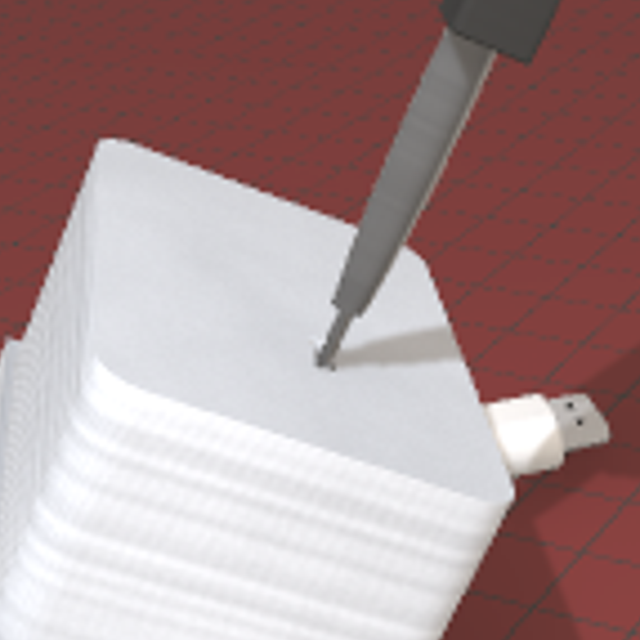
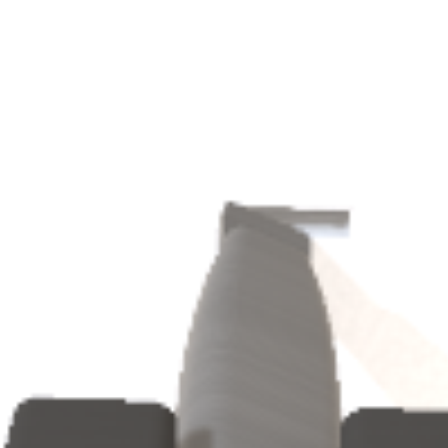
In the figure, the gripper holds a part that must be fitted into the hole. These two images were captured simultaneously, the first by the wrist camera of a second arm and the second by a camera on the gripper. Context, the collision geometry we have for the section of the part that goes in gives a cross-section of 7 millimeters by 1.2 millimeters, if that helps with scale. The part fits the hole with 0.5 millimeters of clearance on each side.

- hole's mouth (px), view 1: (323, 353)
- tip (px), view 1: (324, 360)
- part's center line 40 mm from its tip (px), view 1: (457, 71)
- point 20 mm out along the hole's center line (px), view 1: (387, 215)
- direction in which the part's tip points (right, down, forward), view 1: [-0.42, 0.83, 0.38]
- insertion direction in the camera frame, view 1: [-0.42, 0.83, 0.38]
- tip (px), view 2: (265, 222)
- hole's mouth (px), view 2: (296, 224)
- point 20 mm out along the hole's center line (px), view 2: (296, 329)
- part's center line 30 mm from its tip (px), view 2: (260, 388)
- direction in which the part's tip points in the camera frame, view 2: [0.01, -0.47, 0.88]
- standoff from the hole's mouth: 0 mm
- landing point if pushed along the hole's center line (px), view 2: (265, 221)
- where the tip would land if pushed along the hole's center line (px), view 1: (324, 361)

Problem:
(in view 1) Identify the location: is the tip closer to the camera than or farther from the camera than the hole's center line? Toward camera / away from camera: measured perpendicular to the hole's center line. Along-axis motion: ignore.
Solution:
closer

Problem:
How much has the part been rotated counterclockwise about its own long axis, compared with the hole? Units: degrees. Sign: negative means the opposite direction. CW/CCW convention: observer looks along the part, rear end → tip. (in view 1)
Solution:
-22

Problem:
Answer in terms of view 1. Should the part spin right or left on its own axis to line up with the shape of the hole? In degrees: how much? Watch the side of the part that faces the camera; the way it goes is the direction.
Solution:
right, 22°

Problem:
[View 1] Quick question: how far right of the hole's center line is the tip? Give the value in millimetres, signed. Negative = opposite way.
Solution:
0

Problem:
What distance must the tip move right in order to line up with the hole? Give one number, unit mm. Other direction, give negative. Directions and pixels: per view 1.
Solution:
0

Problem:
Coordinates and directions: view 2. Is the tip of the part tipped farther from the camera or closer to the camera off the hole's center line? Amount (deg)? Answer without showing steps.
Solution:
0°
